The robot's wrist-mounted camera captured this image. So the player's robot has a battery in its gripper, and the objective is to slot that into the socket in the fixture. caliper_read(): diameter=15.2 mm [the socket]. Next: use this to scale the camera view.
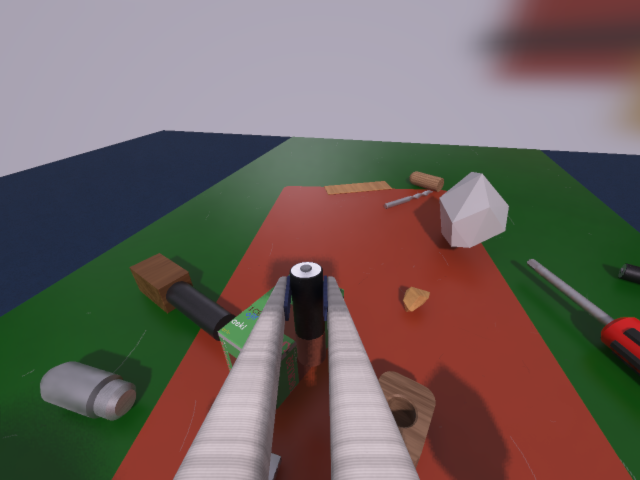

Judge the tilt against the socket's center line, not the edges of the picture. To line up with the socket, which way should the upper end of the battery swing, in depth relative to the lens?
Toward the lens
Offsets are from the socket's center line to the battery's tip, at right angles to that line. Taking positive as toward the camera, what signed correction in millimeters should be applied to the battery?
+5 mm
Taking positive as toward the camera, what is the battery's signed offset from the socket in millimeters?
-5 mm
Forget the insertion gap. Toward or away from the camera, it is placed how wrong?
Too far away from the camera
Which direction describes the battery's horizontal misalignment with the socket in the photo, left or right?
Left
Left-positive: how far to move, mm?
-46 mm
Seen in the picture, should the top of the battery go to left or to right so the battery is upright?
right
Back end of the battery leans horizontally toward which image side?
Left
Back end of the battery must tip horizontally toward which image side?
Right
